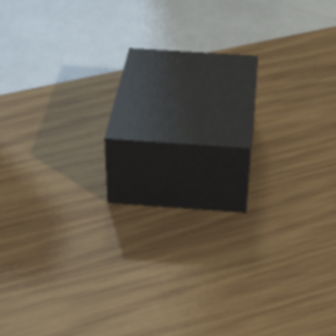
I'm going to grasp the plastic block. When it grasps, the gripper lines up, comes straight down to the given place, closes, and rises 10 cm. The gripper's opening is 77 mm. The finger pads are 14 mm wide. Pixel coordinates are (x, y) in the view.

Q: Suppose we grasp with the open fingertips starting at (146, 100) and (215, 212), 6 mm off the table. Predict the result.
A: A finger hits the plastic block on the way in.
